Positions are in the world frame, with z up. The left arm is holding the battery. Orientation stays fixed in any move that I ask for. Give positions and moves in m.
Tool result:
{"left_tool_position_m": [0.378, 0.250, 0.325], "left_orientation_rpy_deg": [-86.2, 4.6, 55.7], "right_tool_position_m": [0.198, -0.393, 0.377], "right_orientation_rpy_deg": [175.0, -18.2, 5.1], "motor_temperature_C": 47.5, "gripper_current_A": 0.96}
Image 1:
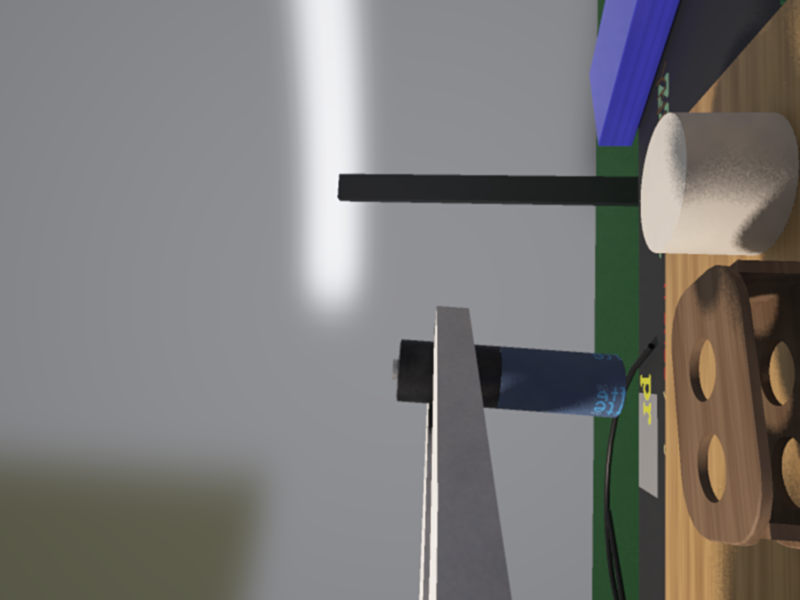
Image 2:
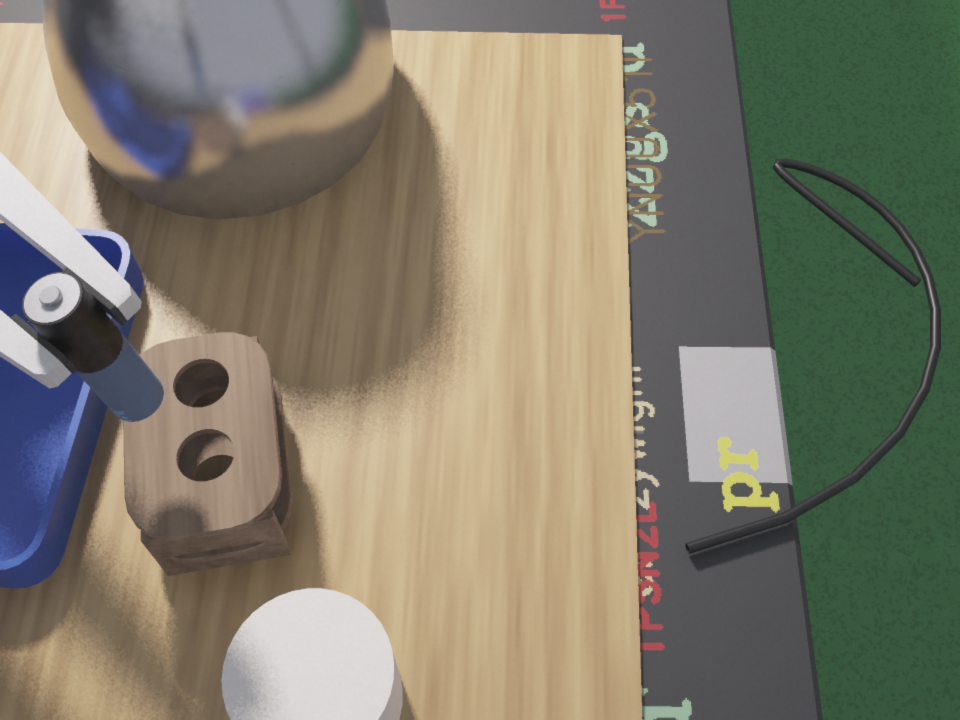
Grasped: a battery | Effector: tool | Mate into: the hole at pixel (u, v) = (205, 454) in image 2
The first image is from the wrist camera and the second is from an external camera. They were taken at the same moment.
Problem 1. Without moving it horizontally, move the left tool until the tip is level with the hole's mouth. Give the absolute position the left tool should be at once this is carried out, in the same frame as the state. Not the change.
[0.378, 0.250, 0.301]
